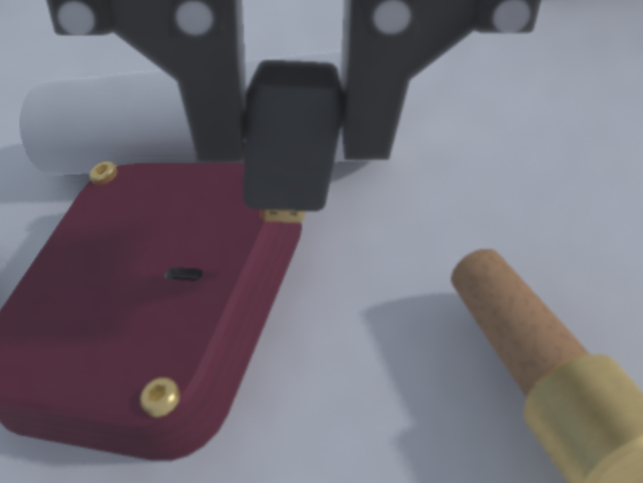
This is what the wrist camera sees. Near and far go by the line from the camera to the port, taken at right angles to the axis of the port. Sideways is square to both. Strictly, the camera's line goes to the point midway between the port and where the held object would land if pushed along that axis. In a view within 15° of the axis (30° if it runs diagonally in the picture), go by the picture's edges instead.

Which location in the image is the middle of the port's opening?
(183, 273)

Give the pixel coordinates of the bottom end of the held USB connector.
(282, 216)

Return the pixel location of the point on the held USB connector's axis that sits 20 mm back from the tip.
(289, 155)

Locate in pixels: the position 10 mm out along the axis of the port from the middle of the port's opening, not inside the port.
(164, 241)

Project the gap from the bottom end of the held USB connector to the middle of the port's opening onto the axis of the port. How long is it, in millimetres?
14.4 mm

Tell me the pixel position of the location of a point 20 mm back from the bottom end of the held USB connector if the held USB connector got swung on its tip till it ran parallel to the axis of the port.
(246, 135)

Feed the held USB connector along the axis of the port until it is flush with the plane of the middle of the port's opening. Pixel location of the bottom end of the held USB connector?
(305, 266)

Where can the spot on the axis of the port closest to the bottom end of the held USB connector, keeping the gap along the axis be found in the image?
(155, 226)

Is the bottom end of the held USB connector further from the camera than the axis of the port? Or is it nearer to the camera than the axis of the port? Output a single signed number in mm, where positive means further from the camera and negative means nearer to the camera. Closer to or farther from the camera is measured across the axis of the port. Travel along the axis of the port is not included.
-14.8

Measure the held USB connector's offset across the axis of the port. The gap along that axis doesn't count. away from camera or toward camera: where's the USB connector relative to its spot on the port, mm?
toward camera, 14.8 mm

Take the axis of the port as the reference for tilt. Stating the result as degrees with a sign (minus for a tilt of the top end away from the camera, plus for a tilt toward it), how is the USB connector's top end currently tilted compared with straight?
+23°

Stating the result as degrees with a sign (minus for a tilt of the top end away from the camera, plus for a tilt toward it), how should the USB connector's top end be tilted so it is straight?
-23°

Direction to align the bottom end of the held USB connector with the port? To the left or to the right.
left

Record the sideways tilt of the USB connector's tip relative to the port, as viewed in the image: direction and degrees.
Left, 13°

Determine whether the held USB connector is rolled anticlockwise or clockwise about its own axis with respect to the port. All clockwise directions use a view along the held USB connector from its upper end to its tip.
anticlockwise

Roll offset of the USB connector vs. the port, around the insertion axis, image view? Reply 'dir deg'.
ccw 16

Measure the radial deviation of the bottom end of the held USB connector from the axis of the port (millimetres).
26.6
